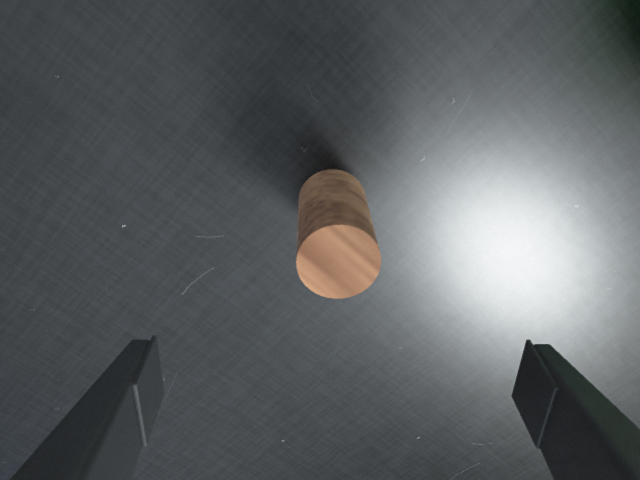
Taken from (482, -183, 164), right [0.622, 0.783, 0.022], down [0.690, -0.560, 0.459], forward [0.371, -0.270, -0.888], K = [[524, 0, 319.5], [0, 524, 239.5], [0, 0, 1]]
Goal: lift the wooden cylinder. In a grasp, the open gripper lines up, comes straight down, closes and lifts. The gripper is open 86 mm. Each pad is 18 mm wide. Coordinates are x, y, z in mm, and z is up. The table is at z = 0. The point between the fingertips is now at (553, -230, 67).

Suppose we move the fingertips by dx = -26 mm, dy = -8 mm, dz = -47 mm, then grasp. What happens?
It's held firmly, and lifts cleanly.

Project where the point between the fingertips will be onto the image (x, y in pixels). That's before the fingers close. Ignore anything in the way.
(258, 225)

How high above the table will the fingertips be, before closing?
20 mm

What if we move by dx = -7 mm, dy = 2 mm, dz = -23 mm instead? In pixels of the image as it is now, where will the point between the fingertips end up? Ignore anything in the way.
(328, 289)

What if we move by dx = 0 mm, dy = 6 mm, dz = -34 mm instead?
(351, 278)
